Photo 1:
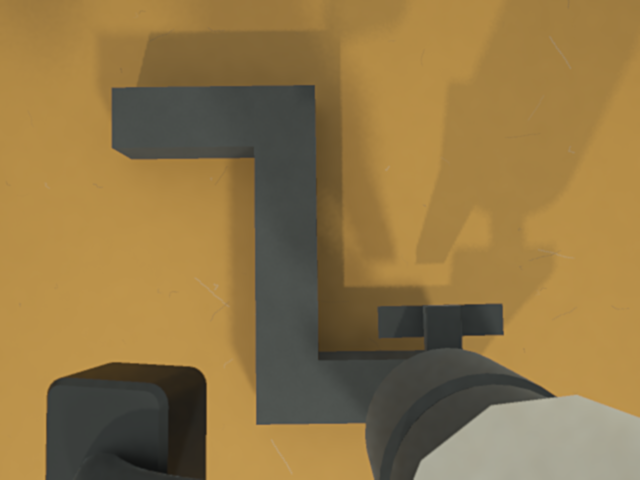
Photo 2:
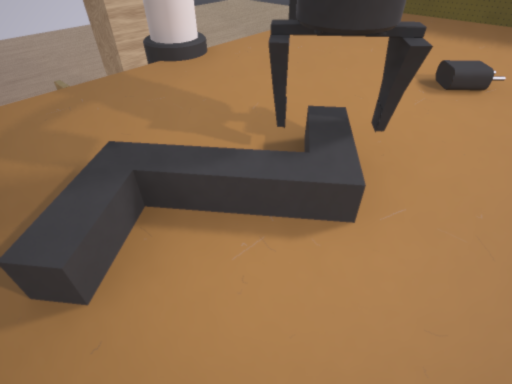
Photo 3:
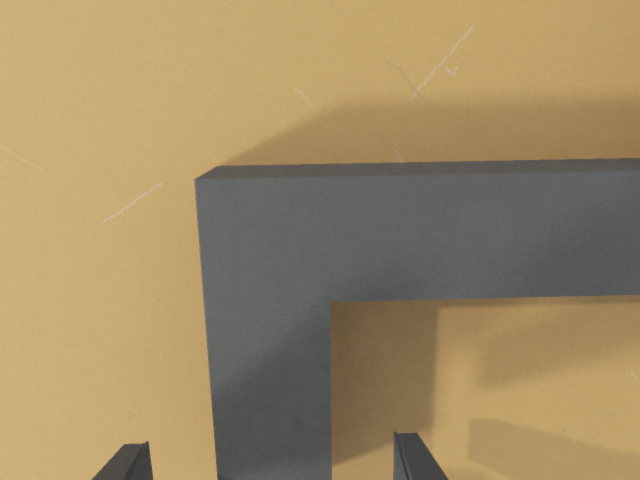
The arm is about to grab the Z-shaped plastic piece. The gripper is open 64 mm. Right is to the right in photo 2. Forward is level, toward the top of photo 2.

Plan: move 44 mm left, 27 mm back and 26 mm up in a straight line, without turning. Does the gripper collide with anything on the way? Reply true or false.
false
